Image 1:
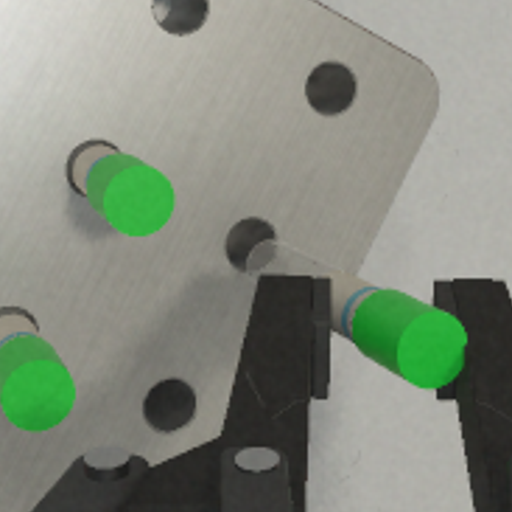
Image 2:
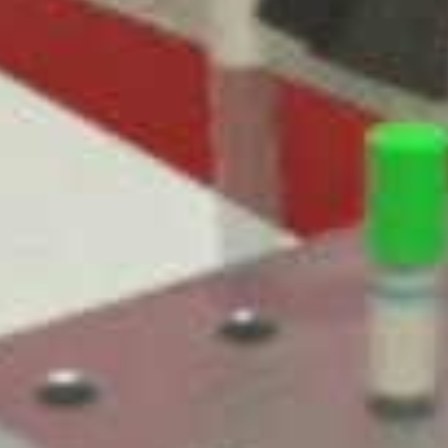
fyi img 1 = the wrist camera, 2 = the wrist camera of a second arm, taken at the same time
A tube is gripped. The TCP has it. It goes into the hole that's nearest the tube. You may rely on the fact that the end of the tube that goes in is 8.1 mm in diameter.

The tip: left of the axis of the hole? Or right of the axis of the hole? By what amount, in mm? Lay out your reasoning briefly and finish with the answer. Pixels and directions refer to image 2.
Tip at (251, 279), hole at (247, 329)
Gap along the axis ≈ 6.4 mm
Pushed straight in, it lands at (250, 324)
Its miss has a component of 2.8 px right
Scale that way ≈ 7.56 px/mm
Offset = 2.8 / 7.56 = 0.4 mm
=> right, 0.4 mm

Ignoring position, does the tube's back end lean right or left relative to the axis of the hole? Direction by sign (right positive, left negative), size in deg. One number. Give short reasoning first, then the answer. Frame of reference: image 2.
Tip at (251, 279)
30 mm back along its center line: (240, 59)
If it were straight, that would be at (254, 60)
The difference has a component of 13.9 px left
At about 7.72 px/mm, that's 13.9 / 7.72 = 1.8 mm
Its back end leans asin(1.8 / 30) = 3° that way, so its tip points right
=> -3

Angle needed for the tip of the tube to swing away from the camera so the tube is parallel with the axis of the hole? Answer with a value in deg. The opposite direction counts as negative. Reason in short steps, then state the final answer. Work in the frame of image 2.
If it were straight, the tube would be seen about 68° from end-on
It's seen about 69° from end-on
Its back end leans 69 - 68 = 1° away from the camera, so its tip points toward the camera
=> +1
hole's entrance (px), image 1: (252, 245)
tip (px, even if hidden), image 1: (264, 260)
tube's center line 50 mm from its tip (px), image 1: (394, 329)
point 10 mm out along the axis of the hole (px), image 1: (269, 256)
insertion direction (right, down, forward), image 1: [-0.37, -0.08, 0.92]
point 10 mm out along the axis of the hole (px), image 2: (249, 257)
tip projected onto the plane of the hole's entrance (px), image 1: (253, 253)
